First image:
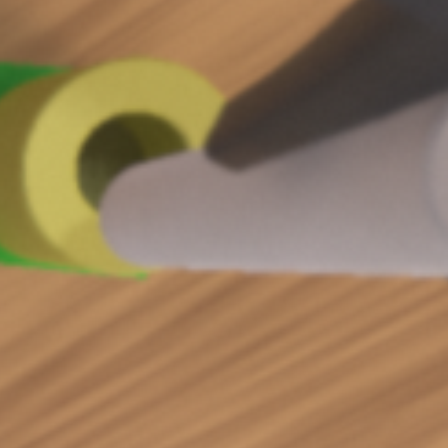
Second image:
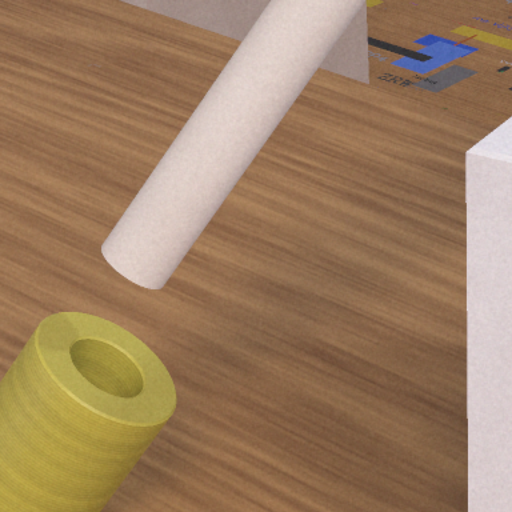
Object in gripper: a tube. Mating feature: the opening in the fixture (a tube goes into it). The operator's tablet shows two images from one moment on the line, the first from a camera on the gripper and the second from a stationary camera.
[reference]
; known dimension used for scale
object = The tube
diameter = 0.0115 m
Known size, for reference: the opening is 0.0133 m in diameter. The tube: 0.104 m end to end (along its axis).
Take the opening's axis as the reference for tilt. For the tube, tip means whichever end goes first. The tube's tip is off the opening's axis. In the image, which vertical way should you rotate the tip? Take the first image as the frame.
Up

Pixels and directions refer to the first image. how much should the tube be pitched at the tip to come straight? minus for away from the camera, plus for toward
+7°

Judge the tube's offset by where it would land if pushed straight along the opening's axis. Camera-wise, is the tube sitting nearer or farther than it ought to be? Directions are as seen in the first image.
nearer

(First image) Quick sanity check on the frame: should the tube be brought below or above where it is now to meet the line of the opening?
Above

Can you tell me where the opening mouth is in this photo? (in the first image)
[133, 166]

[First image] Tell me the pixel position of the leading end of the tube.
[154, 215]

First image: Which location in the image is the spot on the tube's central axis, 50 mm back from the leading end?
[272, 200]

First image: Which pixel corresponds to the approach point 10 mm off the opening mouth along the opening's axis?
[160, 165]

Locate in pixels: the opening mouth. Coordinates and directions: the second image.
[108, 366]

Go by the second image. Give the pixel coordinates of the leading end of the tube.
[132, 265]

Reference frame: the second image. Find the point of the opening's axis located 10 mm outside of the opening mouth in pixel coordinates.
[139, 322]

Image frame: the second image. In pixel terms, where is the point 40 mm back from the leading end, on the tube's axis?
[273, 64]

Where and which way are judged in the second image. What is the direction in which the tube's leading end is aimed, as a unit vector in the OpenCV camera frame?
[-0.58, 0.75, 0.31]

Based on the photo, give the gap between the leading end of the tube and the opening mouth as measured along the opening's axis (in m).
0.0173 m

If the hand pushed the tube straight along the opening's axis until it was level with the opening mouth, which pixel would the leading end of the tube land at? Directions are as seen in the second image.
[79, 342]

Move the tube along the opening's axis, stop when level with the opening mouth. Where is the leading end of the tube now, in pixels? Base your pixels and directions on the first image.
[108, 212]
